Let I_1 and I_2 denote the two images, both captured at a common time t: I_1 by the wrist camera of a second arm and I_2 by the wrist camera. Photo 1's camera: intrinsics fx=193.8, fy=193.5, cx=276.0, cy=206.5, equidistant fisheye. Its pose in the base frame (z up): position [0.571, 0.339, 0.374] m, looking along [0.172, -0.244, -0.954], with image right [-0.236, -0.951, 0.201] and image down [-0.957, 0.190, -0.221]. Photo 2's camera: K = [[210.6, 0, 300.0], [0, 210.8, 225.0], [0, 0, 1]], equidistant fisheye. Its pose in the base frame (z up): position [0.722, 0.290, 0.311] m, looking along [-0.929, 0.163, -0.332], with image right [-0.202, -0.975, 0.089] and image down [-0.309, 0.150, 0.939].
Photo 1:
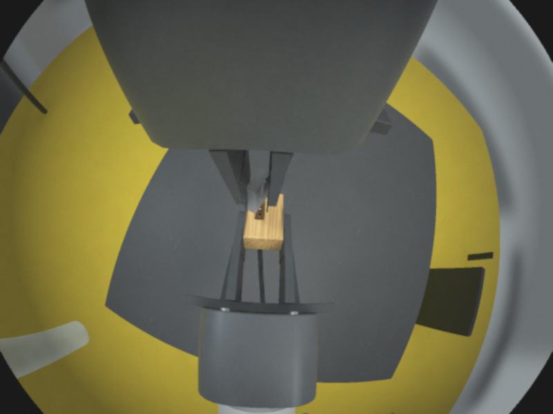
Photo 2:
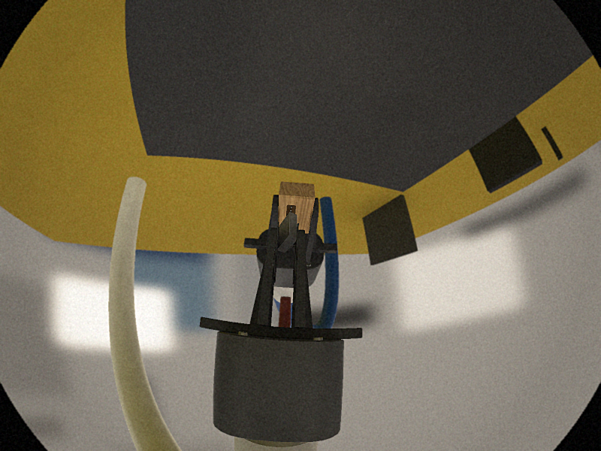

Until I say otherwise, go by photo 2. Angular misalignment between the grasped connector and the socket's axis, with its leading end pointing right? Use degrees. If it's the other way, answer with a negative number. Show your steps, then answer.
Leading end at [287, 220]
20 mm back along its center line: [286, 244]
If it were straight, that would be at [286, 243]
The difference has a component of 0.5 px right
At about 1.68 px/mm, that's 0.5 / 1.68 = 0.3 mm
Its tail end leans asin(0.3 / 20) = 1° that way, so its leading end points left
Final answer: -1

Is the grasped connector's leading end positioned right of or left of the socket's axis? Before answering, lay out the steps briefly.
Leading end at [287, 220], socket at [290, 213]
Gap along the axis ≈ 6.1 mm
Pushed straight in, it lands at [288, 213]
Its miss has a component of 2.4 px left
Scale that way ≈ 1.47 px/mm
Offset = 2.4 / 1.47 = 1.6 mm
Final answer: Left

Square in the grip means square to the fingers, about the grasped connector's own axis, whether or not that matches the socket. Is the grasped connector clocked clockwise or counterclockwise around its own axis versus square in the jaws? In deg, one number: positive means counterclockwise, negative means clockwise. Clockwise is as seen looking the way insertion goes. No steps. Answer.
-25

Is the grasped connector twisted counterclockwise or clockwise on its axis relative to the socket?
Clockwise
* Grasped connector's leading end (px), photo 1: [257, 203]
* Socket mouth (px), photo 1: [260, 209]
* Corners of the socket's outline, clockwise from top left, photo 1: [256, 199], [265, 200], [264, 220], [254, 219]
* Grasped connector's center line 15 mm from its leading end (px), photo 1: [258, 186]
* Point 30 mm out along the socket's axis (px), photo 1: [261, 174]
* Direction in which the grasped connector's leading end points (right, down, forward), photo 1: [-0.10, 0.59, 0.80]
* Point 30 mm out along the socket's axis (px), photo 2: [288, 249]
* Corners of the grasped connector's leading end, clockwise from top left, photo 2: [289, 211], [297, 214], [286, 228], [279, 225]
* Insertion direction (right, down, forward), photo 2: [0.00, -0.73, 0.69]
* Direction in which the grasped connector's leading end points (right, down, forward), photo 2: [-0.01, -0.73, 0.68]
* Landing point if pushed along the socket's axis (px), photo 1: [257, 209]
